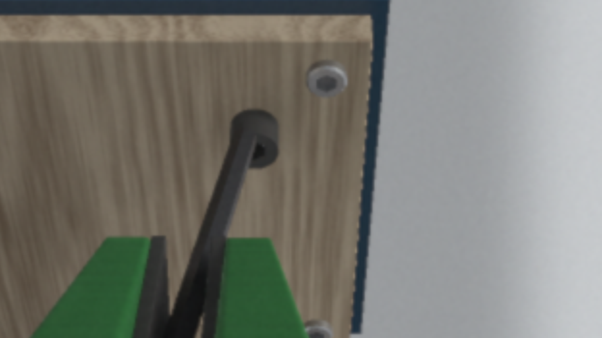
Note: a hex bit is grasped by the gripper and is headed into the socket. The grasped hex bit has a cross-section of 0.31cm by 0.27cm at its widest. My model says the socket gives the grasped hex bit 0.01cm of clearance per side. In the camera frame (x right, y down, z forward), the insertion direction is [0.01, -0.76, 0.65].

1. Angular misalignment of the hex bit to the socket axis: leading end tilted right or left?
right
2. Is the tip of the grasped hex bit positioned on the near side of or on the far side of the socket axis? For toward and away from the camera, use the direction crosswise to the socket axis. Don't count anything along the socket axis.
near side
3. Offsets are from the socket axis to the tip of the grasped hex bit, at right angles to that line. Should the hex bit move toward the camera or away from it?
away
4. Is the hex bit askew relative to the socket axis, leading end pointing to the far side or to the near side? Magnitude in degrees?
far side, 14°
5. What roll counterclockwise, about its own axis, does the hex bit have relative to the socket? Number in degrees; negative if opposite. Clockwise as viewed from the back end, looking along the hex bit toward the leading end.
0
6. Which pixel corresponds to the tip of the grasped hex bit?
[245, 137]
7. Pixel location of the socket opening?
[253, 151]
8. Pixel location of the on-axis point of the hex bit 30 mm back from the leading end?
[196, 284]
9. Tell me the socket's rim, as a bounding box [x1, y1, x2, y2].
[242, 143, 265, 160]
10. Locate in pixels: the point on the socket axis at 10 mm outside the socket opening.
[252, 208]
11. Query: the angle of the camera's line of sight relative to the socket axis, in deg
44°
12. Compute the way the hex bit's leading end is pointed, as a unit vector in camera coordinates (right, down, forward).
[0.15, -0.57, 0.81]
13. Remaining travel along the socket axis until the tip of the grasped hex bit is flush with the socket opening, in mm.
7 mm
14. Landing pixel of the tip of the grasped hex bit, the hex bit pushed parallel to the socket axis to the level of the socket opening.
[246, 97]
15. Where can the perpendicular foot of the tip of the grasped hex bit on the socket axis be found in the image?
[253, 191]
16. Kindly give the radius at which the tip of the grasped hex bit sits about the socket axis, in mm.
9 mm
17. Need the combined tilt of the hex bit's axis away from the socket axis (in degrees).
16°
